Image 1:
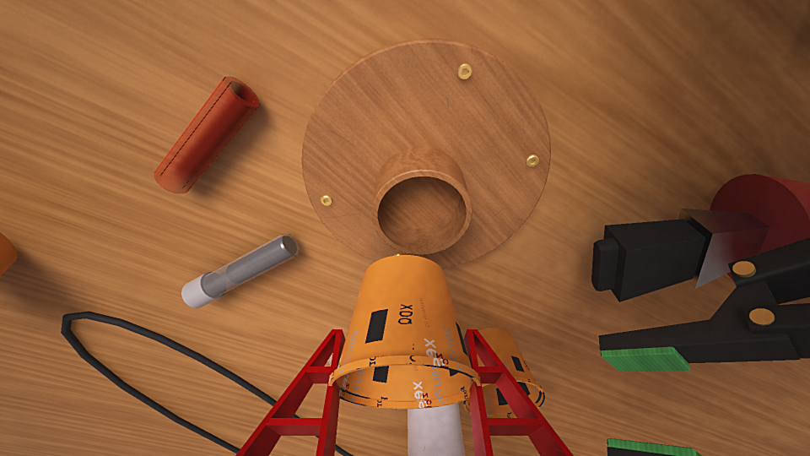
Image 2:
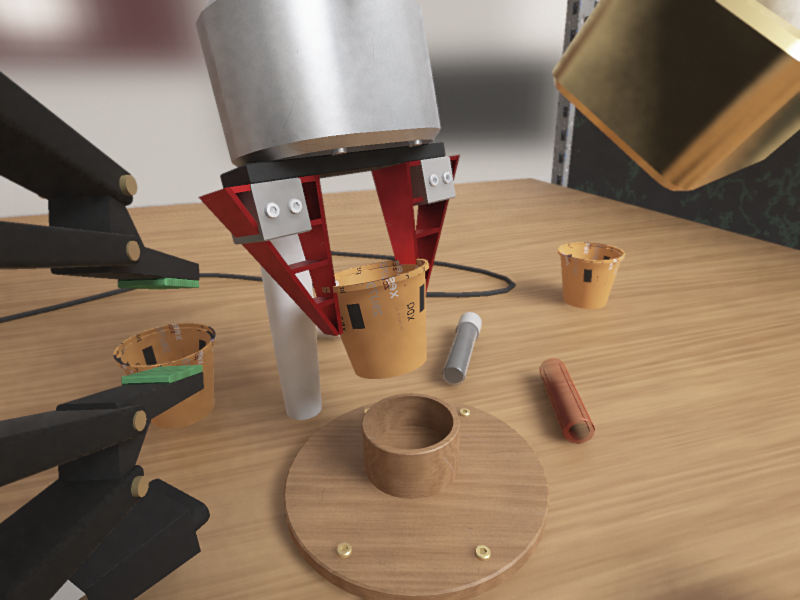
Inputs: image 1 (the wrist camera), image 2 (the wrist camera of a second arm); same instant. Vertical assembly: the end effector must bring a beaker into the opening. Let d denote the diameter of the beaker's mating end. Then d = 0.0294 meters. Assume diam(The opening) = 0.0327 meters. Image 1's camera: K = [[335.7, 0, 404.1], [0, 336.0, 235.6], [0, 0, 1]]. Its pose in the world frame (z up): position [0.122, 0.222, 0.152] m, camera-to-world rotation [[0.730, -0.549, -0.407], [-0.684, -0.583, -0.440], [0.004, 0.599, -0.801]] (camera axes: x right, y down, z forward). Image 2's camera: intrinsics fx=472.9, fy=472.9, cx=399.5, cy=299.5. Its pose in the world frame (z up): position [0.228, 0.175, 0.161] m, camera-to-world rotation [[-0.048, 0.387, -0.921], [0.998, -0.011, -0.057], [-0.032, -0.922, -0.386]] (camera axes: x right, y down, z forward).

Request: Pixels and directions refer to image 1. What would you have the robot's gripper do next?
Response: Swing the beaker's back end 13 degrees toward the camera, pivoting on its leading end. Move the beaker 7 mm right and 17 mm toward the camera. Then guide it straight in.
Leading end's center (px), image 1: (404, 279)
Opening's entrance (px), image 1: (421, 216)
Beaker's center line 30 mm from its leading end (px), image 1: (404, 362)
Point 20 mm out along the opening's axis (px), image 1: (424, 250)
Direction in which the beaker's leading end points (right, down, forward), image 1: [0.00, -0.77, 0.64]
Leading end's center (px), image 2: (390, 363)
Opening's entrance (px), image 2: (410, 420)
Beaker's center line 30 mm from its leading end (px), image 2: (375, 291)
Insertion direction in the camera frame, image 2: [0.03, 0.92, 0.39]
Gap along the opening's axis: 15 mm
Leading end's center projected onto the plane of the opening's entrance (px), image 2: (392, 395)
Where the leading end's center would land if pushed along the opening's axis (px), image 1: (404, 252)

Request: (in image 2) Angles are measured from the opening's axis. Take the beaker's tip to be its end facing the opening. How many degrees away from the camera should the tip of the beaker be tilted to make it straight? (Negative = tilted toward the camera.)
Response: 10°

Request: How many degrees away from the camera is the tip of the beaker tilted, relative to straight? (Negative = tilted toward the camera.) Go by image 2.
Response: -10°
